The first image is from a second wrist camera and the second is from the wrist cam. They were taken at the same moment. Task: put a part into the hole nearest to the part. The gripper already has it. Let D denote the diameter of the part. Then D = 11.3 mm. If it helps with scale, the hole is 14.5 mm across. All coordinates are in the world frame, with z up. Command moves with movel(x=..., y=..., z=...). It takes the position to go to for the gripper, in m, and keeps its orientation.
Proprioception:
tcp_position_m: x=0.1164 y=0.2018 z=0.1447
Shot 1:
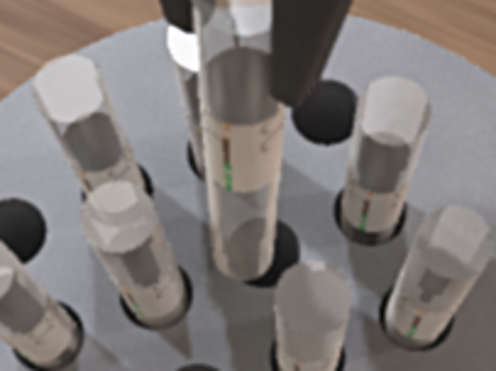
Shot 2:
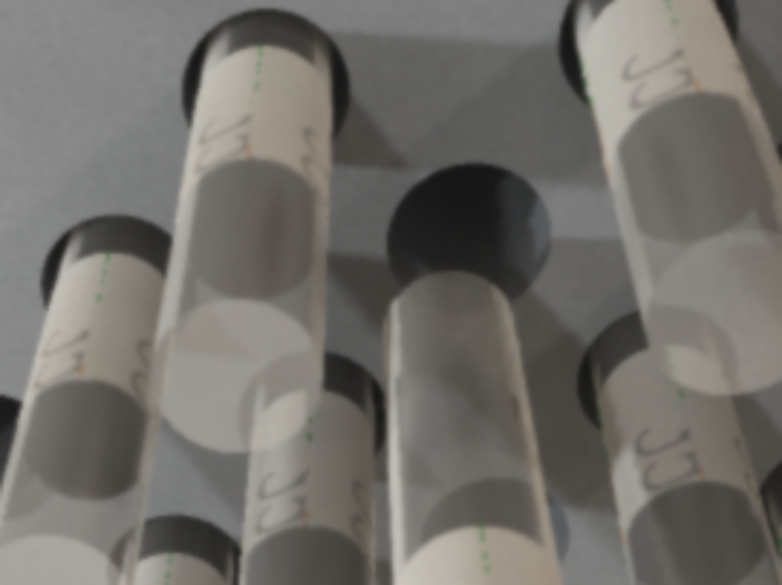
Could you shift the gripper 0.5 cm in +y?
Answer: movel(x=0.1164, y=0.2068, z=0.1447)
